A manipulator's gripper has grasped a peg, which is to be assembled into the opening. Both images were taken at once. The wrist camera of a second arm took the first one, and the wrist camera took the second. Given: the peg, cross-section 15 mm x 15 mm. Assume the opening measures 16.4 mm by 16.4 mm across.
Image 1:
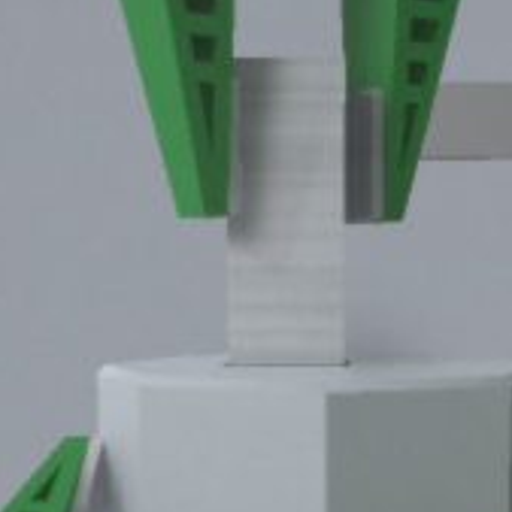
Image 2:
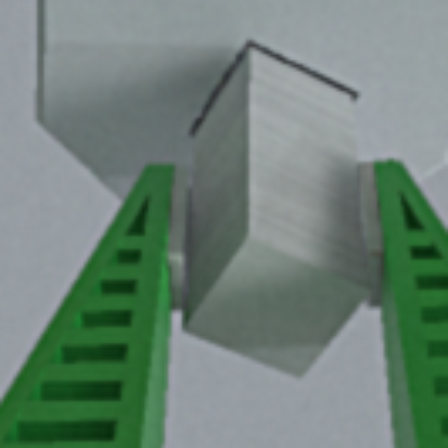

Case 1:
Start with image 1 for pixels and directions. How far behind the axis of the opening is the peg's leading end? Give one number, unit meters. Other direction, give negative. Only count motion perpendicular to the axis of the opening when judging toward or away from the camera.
0.000
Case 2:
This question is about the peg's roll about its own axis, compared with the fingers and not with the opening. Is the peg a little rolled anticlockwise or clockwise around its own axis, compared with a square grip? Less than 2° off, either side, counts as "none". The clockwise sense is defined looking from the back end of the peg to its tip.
clockwise
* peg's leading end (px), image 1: (287, 361)
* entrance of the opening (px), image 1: (287, 362)
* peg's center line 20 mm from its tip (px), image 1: (287, 211)
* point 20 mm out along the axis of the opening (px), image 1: (287, 213)
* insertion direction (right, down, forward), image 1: [0.00, 0.99, 0.15]
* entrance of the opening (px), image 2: (272, 114)
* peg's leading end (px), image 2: (272, 114)
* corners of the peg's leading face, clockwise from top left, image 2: (250, 47), (351, 96), (293, 178), (195, 133)
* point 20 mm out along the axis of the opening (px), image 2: (273, 207)
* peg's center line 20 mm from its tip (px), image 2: (274, 207)
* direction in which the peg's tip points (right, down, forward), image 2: [0.01, -0.60, 0.80]
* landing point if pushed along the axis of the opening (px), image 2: (272, 114)
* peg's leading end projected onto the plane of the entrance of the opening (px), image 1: (287, 362)
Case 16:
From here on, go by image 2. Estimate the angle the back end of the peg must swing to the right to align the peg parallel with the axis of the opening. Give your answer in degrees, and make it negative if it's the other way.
0
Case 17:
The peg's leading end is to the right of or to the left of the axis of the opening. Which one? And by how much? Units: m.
0.000 m
